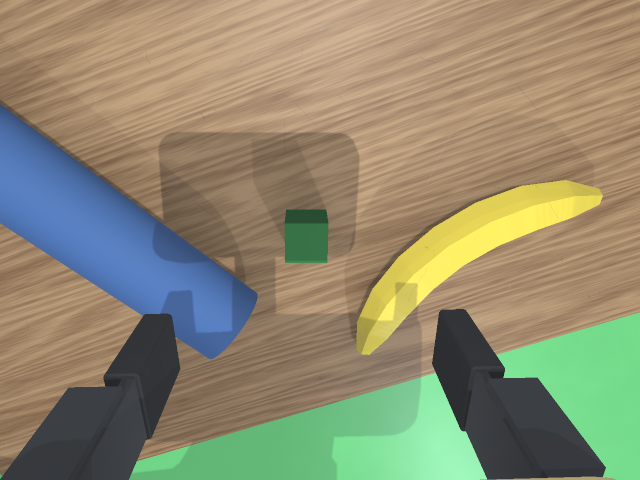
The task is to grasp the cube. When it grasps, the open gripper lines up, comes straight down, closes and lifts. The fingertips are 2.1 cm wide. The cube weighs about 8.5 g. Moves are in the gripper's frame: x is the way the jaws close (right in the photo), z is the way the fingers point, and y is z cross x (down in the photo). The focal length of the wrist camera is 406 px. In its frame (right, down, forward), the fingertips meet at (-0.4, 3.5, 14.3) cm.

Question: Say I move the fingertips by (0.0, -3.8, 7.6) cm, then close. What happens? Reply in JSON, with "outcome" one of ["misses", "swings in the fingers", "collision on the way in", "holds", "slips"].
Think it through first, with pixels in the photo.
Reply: Open fingertips: (211, 181) and (397, 180)
Their height above the table: 0.9 cm
Way in: clear.
Between the pads: nothing. They close 0.7 cm to the side of it.
Answer: {"outcome": "misses"}
